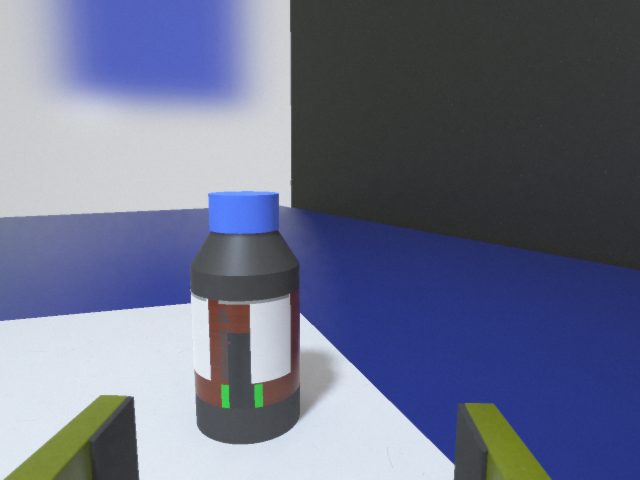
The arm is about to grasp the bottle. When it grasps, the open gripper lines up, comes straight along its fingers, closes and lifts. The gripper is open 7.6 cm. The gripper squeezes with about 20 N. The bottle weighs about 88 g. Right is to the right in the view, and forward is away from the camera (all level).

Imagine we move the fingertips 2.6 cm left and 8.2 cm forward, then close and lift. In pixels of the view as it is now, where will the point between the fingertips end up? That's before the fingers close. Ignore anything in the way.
[240, 326]

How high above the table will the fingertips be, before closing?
4.2 cm

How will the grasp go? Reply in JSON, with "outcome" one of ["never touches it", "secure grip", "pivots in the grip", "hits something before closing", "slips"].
{"outcome": "secure grip"}
